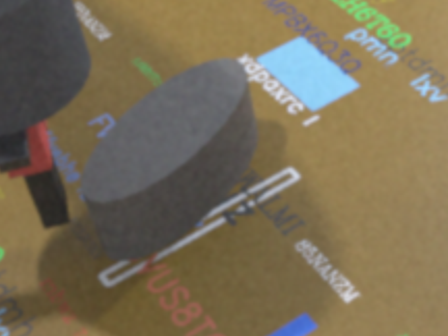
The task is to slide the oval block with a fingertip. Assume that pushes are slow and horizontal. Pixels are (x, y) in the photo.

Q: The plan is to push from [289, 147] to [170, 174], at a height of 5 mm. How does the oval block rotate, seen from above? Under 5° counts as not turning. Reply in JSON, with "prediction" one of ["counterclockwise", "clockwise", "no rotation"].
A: {"prediction": "counterclockwise"}
